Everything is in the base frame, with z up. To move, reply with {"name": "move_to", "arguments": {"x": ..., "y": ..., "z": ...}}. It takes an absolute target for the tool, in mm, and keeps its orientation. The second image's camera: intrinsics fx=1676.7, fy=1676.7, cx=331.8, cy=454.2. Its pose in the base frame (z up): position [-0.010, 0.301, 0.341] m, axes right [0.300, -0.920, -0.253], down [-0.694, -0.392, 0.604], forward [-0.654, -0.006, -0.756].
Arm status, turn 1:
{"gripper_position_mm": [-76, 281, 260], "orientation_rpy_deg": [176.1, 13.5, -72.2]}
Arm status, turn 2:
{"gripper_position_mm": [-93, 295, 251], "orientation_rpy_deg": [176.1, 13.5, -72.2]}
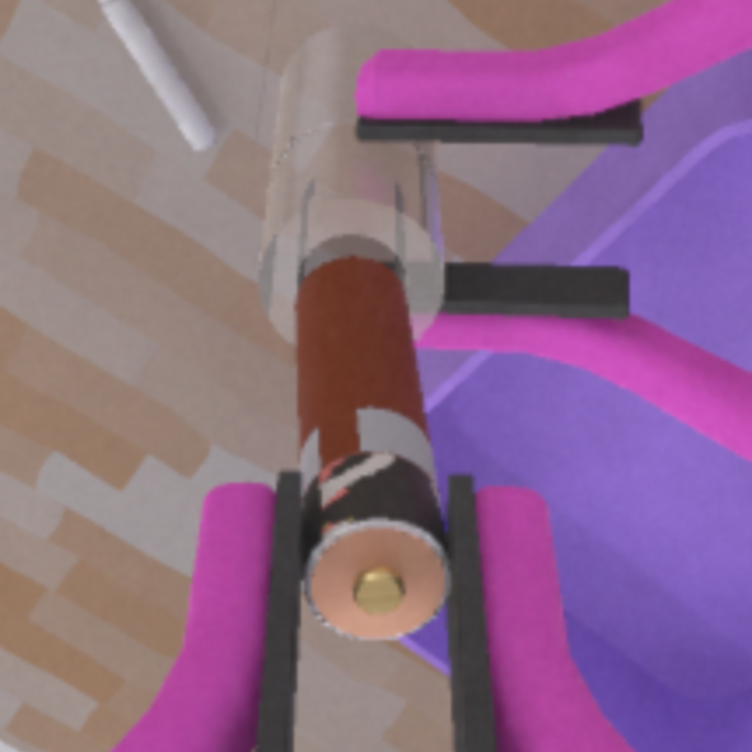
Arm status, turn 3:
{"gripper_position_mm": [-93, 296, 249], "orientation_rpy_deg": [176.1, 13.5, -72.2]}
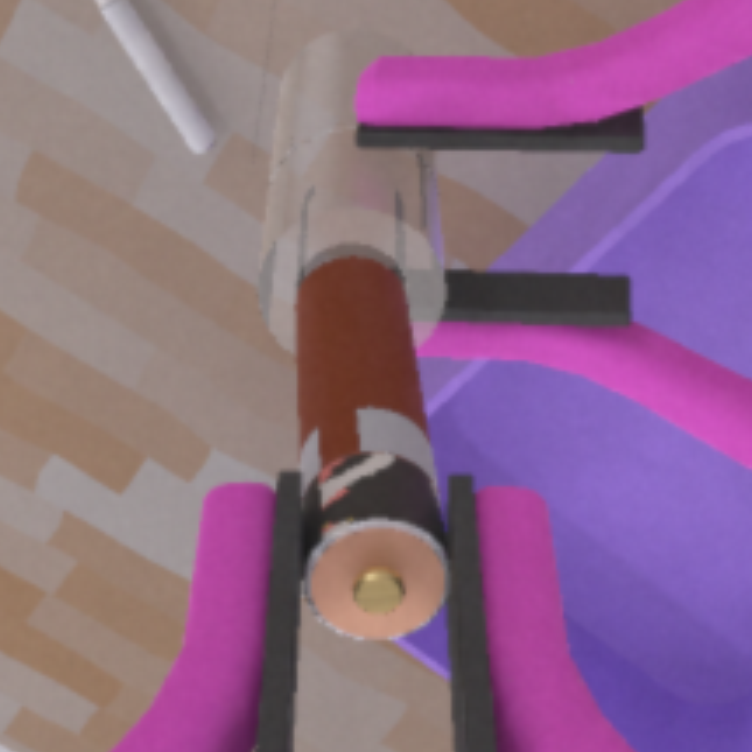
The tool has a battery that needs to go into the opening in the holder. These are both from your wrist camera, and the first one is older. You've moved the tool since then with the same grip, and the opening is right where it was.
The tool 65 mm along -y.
{"name": "move_to", "arguments": {"x": -93, "y": 231, "z": 249}}
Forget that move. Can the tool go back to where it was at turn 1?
{"name": "move_to", "arguments": {"x": -76, "y": 281, "z": 260}}
